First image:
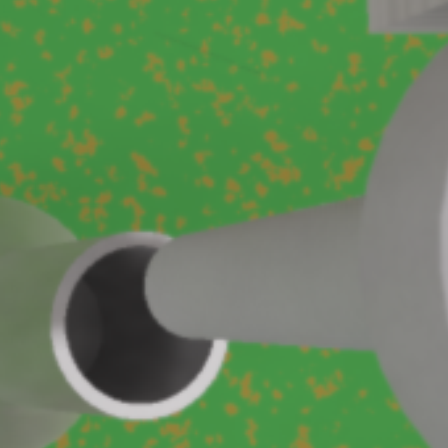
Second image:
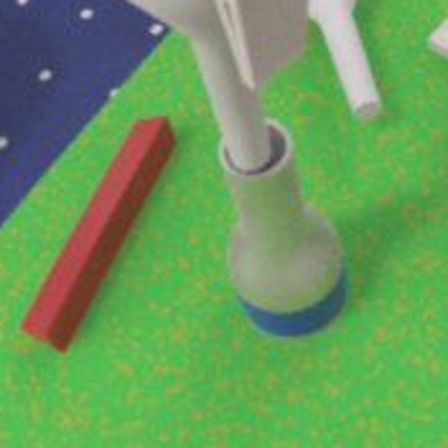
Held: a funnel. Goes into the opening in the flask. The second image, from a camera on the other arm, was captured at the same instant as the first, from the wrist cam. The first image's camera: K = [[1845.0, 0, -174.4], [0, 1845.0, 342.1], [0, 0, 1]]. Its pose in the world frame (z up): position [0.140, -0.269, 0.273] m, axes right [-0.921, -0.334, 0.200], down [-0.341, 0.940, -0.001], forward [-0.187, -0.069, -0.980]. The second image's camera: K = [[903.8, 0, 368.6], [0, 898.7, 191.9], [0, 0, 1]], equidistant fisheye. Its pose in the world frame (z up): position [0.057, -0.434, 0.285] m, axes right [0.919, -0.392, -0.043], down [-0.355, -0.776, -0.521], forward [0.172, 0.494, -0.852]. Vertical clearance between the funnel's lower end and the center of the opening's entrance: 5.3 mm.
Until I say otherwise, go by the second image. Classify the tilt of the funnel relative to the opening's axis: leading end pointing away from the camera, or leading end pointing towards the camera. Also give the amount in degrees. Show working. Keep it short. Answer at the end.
Leading end at (250, 153)
50 mm back along its center line: (217, 21)
If it were straight, that would be at (215, 23)
The difference has a component of 1.3 px away from the camera
At about 3.35 px/mm, that's 1.3 / 3.35 = 0.4 mm
Its tail end leans asin(0.4 / 50) = 0° that way
So: 0°
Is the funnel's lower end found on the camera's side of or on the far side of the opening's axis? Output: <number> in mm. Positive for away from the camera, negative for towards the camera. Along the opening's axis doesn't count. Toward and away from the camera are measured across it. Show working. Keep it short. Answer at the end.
The second image: leading end at (250, 153), opening at (255, 147)
The first image: leading end at (194, 286), opening at (140, 325)
Let g be the gap along the axis, d the offset away from the second image's camera, and s the offset to the right in the second image
s ≈ -1.6 mm
In the second image it looks -1.2 mm out along the axis: 0.58 g + 0.81 d = -1.2
In the first image it looks 5.5 mm out along the axis: 0.36 g - 0.44 d - 0.82 s = 5.5
Solving: g = 5.2 mm, d = -5.2 mm
So: -5.2
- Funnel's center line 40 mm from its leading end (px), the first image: (383, 272)
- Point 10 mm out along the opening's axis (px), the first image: (177, 324)
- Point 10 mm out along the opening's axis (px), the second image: (249, 125)
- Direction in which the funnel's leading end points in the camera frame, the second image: [0.04, 0.53, 0.85]
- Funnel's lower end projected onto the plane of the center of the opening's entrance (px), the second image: (253, 165)
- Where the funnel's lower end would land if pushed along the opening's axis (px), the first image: (174, 287)
